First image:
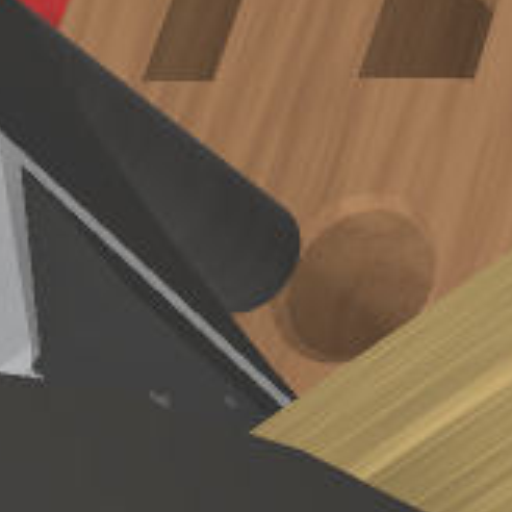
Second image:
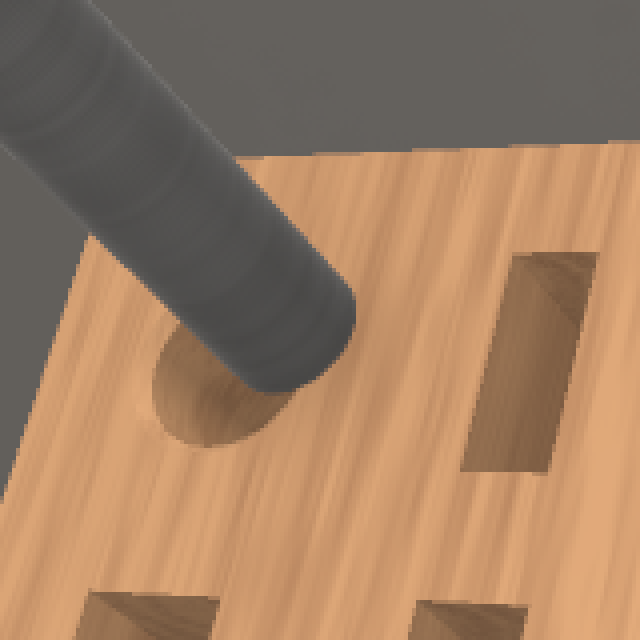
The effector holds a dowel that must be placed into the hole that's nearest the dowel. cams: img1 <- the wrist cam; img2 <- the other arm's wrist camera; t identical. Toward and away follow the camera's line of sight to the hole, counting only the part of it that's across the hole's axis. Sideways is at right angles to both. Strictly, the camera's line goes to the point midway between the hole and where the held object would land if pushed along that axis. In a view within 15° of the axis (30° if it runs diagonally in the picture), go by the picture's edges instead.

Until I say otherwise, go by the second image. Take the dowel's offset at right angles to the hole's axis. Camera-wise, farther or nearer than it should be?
Nearer
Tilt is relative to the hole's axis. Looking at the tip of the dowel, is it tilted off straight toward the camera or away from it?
Toward
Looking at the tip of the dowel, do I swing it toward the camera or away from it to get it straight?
Away
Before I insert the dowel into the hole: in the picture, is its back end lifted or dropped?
Lifted
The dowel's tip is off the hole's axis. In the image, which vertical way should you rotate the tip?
Up
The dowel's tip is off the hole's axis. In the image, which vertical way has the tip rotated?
Down
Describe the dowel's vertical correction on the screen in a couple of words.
Move it down
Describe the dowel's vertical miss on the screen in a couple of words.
Too far up
